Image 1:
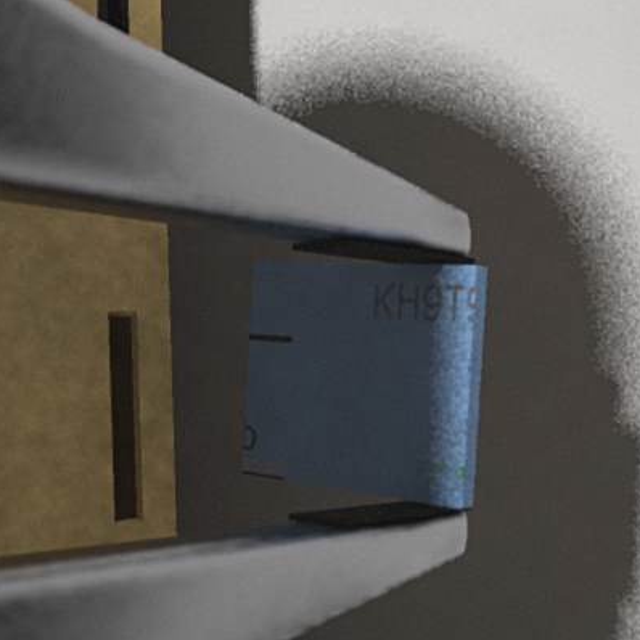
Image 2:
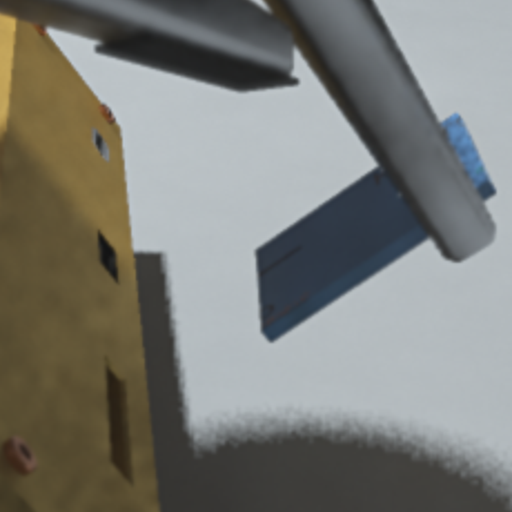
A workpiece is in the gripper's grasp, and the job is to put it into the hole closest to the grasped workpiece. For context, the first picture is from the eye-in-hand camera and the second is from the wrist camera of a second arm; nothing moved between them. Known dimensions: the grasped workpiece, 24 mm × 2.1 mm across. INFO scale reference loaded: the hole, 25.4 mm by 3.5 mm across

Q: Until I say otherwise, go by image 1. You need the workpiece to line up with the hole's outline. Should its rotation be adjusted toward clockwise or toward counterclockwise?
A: It should be adjusted toward counterclockwise.
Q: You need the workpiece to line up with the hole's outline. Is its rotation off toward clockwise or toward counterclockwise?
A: It's off toward clockwise.
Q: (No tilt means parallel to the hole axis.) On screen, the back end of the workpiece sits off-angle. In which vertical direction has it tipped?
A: Down
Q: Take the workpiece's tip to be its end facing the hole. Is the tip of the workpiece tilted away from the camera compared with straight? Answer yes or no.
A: yes
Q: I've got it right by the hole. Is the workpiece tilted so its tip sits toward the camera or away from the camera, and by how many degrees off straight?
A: Tip away from the camera, 2°
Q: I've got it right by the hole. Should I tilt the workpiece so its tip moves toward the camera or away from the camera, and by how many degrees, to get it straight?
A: Tip toward the camera, 2°
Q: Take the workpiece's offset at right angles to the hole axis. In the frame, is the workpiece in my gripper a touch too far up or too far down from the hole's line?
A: up
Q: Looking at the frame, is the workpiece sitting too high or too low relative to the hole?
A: Too high
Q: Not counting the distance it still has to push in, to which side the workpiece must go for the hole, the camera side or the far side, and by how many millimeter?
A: To the far side, 0.8 mm.
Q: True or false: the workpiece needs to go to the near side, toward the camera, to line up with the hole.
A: False
